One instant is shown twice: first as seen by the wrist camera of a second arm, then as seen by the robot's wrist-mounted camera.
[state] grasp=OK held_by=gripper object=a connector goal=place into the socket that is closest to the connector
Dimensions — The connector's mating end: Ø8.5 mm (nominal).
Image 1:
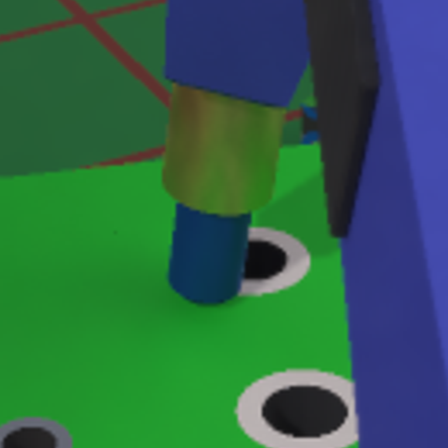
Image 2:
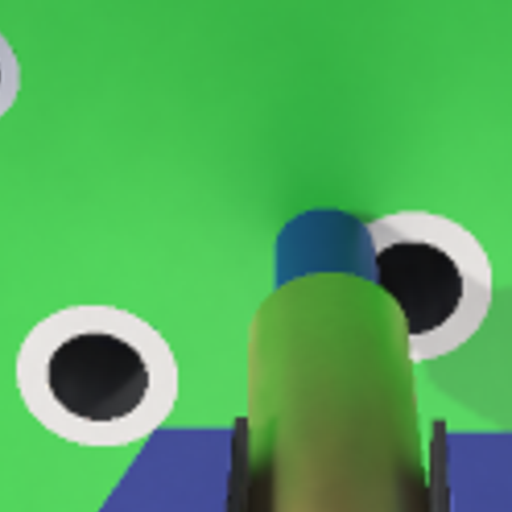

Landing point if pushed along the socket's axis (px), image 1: (203, 294)
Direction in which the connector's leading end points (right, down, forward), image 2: [-0.05, -0.65, 0.75]
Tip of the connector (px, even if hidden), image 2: (324, 243)
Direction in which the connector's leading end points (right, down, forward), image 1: [-0.09, 0.92, 0.39]
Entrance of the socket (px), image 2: (410, 288)
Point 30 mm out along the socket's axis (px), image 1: (243, 29)
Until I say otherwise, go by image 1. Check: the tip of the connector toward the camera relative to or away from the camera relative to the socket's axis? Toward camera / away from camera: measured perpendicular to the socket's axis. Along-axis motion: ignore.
Toward
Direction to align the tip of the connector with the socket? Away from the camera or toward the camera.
Away
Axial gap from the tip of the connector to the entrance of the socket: 0.6 mm
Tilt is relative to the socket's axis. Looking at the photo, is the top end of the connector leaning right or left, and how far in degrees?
Right, 8°
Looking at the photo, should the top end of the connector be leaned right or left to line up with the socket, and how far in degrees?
Left, 8°
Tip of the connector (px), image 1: (203, 290)
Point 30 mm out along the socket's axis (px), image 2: (434, 472)
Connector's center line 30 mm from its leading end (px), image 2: (335, 471)
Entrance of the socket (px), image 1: (249, 260)
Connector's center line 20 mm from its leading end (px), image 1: (223, 137)
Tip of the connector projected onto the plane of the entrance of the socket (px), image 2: (324, 241)
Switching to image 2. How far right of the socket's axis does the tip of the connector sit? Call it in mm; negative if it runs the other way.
-7.1
